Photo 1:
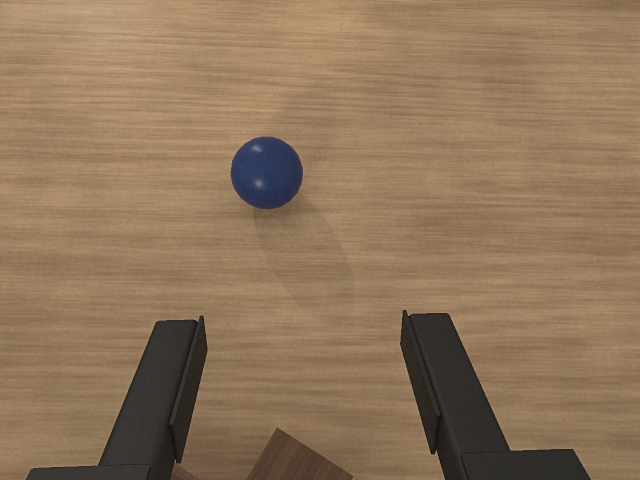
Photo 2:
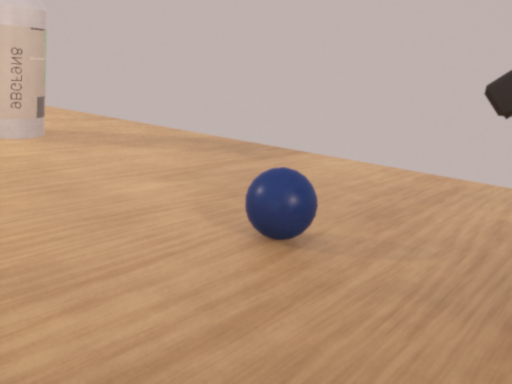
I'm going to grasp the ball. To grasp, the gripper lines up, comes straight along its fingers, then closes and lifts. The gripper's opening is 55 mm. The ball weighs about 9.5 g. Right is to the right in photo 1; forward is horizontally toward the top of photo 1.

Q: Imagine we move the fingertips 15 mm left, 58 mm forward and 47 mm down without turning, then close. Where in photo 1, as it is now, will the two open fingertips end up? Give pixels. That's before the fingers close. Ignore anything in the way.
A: (202, 218) and (337, 215)

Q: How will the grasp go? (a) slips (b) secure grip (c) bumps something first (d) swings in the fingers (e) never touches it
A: e

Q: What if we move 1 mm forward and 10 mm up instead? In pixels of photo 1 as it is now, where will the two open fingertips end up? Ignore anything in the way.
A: (199, 320) and (407, 314)

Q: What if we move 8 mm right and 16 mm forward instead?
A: (237, 280) and (425, 275)

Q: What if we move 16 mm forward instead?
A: (210, 277) and (397, 273)

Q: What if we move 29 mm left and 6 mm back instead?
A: (98, 354) and (298, 348)
